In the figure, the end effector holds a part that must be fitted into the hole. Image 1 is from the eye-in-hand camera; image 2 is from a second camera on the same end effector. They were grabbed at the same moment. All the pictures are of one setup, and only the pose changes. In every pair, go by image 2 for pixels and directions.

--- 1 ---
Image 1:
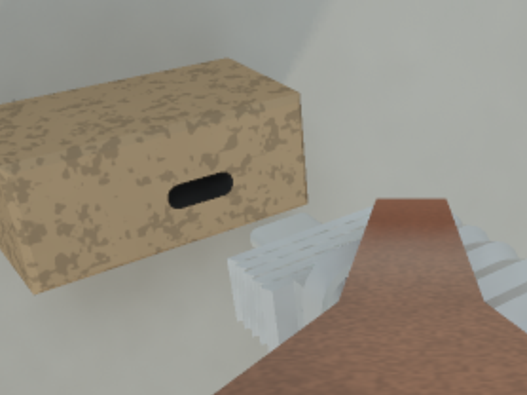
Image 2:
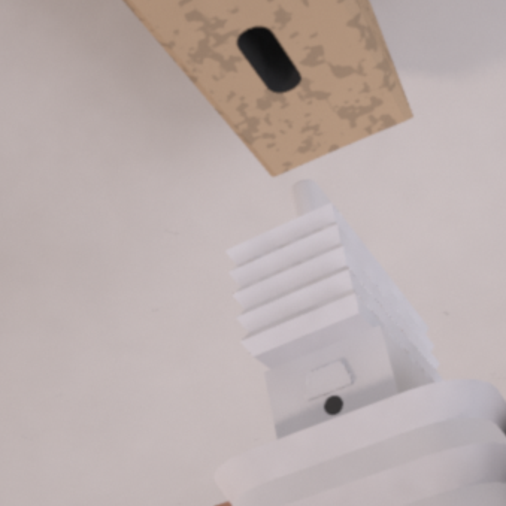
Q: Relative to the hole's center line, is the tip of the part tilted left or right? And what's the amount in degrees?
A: 0 deg
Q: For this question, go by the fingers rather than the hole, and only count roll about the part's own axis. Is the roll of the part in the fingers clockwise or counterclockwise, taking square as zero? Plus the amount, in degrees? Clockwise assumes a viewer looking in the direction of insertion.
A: Counterclockwise, 1 deg
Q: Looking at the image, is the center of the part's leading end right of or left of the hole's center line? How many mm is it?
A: Right, 2.0 mm
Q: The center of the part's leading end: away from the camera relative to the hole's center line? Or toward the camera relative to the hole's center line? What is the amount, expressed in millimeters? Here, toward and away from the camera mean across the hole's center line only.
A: Away, 3.1 mm
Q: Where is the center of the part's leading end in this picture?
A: x=318, y=206
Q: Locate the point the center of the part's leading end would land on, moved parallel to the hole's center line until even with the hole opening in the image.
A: x=285, y=71
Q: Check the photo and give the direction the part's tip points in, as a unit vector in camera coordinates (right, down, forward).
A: [-0.24, -0.88, 0.40]

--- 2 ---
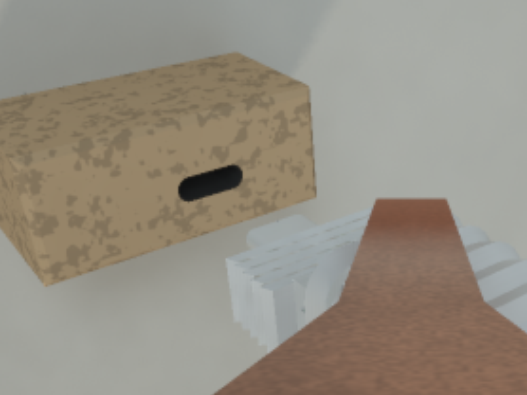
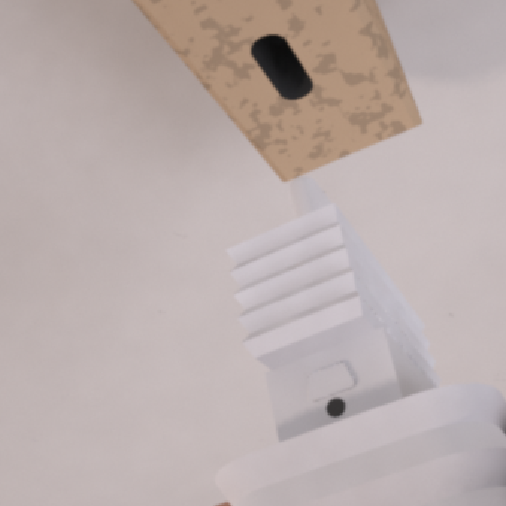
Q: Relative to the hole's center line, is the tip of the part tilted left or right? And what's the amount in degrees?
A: 0 deg
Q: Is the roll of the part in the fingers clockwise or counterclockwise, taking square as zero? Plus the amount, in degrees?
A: 0 deg
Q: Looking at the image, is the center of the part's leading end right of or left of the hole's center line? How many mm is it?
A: 0.0 mm
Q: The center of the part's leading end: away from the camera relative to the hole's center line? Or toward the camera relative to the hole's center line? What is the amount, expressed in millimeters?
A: 0.0 mm
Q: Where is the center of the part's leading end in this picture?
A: x=316, y=203
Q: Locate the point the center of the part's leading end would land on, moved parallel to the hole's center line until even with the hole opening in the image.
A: x=282, y=68
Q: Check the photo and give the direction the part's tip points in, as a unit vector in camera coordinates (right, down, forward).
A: [-0.24, -0.89, 0.38]

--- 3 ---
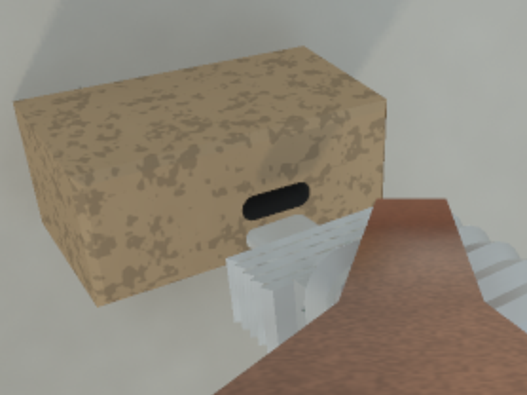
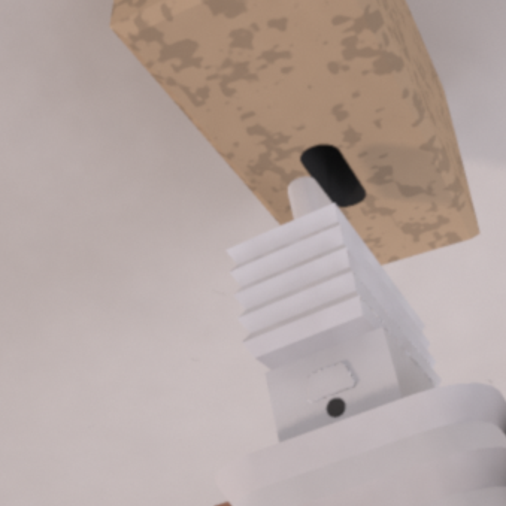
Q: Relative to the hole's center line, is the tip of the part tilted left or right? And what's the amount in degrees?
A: Left, 6 deg
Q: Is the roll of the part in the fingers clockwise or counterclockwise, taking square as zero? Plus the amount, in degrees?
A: 0 deg
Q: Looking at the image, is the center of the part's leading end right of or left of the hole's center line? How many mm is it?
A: Left, 3.1 mm
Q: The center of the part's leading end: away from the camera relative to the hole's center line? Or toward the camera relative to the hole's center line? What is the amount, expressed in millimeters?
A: Toward, 3.5 mm
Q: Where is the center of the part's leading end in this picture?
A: x=316, y=203
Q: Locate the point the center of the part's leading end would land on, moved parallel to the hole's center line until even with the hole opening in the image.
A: x=312, y=165
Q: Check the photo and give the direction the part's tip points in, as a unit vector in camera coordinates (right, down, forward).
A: [-0.24, -0.89, 0.38]

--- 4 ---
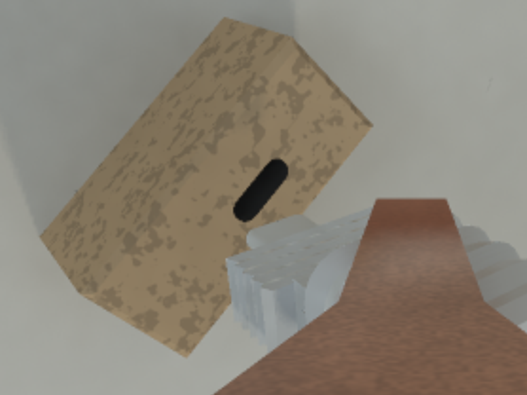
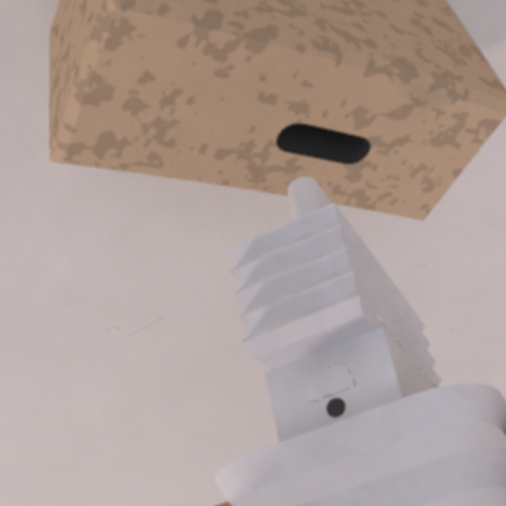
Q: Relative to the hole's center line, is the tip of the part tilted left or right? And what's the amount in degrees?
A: Right, 4 deg
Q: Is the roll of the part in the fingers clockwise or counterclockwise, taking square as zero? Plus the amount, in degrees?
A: 0 deg
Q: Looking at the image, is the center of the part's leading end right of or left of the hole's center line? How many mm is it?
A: Left, 4.1 mm
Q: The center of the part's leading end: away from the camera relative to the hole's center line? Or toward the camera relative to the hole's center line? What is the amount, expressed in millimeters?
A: Toward, 3.2 mm
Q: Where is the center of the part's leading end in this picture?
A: x=316, y=203
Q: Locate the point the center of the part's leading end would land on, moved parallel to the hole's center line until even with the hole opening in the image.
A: x=294, y=139
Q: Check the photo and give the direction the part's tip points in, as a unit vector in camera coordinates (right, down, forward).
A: [-0.24, -0.89, 0.38]
